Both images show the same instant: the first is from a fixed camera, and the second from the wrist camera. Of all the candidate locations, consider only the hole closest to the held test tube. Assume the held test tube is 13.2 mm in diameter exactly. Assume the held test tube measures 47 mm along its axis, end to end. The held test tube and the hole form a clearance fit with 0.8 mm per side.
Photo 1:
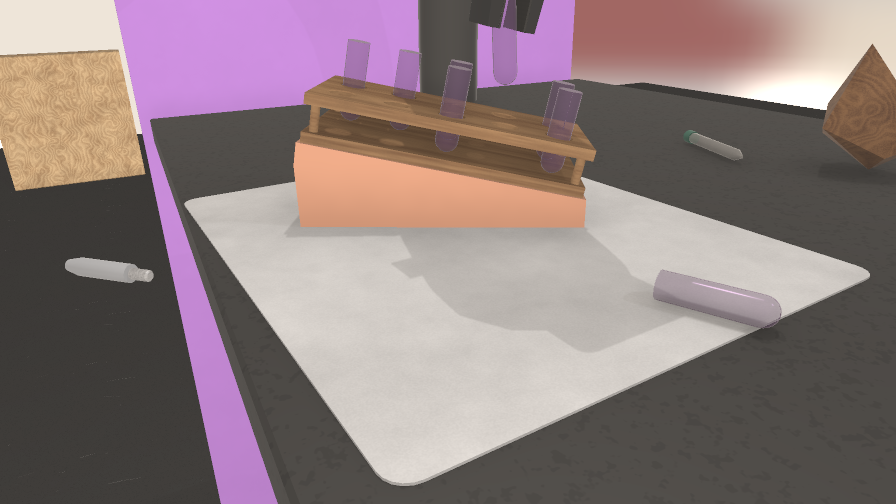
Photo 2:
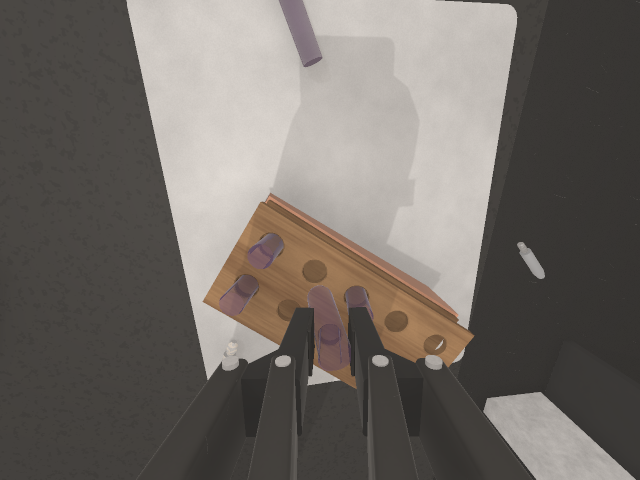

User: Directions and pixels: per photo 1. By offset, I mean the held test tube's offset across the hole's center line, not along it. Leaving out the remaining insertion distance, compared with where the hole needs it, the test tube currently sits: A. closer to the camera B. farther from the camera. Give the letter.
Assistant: B
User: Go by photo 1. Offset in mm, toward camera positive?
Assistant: -1.2 mm
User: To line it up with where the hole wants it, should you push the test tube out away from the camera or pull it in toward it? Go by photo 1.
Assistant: Pull in
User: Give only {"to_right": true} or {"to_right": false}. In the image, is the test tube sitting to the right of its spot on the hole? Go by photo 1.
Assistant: {"to_right": false}
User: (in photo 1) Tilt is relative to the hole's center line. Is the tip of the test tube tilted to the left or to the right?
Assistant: The tip is tilted to the right.
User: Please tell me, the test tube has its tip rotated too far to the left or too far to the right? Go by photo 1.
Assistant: Too far to the right.
